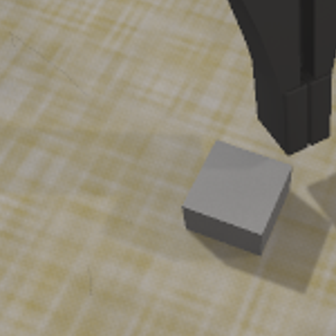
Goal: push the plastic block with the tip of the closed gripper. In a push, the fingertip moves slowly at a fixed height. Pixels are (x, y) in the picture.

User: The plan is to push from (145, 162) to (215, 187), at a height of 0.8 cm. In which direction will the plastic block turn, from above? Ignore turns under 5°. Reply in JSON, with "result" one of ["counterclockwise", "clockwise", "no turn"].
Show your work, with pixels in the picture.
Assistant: In the picture, it goes mostly right.
The center of mass is at (238, 197).
The push's line passes through the center of mass.
Pushing right, through the center of mass, slides it with almost no turn.
Answer: {"result": "no turn"}
